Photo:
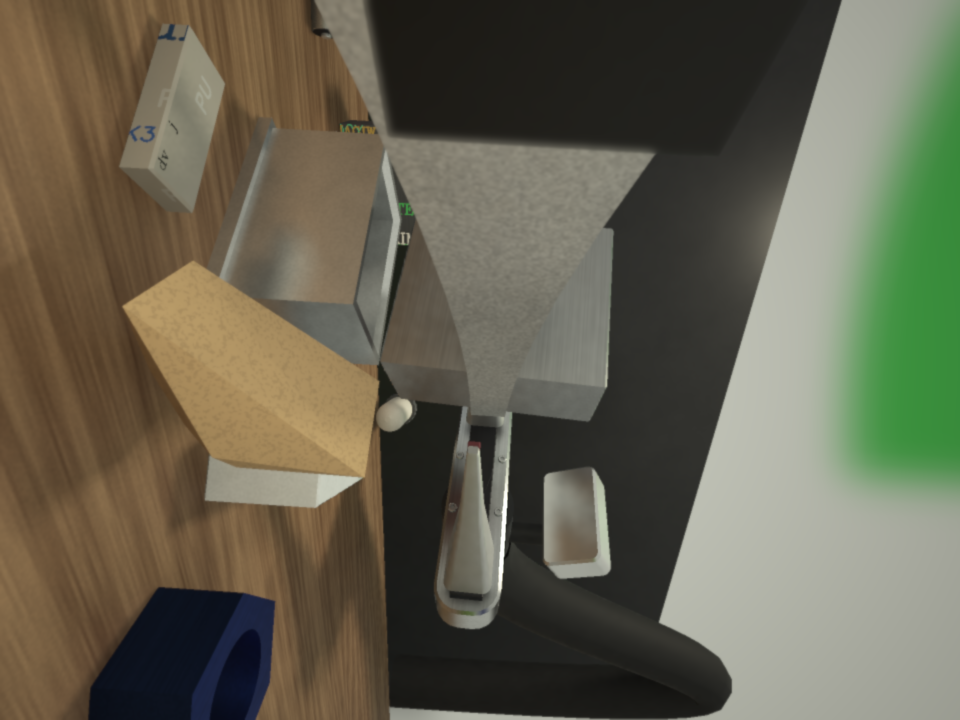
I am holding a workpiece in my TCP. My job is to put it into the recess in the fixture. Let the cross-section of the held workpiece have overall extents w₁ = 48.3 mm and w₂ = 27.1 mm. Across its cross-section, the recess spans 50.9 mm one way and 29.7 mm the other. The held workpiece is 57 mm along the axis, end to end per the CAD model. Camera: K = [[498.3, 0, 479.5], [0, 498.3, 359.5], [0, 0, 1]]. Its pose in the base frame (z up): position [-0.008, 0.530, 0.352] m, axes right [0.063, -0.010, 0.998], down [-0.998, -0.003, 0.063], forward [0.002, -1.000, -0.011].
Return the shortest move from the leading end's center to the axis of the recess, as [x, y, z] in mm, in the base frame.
[17.1, -8.5, 0.0]
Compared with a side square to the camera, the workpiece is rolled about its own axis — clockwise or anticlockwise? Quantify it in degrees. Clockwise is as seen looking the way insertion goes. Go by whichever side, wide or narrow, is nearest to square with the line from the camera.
29° clockwise
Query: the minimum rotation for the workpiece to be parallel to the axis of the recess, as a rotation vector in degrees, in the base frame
[5, 3, 0]
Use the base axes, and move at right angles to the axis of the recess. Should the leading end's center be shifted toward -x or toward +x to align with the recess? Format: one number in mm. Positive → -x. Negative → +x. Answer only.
-17.1
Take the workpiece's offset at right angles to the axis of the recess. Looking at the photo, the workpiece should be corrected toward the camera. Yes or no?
No
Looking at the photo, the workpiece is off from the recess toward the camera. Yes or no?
Yes
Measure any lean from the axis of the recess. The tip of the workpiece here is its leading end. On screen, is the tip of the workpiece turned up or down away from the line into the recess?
up
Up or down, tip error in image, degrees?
Up 2°
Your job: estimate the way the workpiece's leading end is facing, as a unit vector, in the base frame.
[0.05, -0.09, -0.99]
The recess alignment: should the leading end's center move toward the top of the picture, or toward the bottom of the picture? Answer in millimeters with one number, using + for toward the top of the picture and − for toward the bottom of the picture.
15.6
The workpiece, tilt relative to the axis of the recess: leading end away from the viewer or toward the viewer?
away
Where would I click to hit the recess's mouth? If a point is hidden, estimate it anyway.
(382,253)
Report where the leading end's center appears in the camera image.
(407,307)
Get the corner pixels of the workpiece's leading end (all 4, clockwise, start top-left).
(415,214), (428,267), (399,396), (379,360)
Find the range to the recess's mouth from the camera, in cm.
16.4 cm
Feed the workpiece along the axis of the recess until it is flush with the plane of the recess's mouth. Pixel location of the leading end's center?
(372,304)
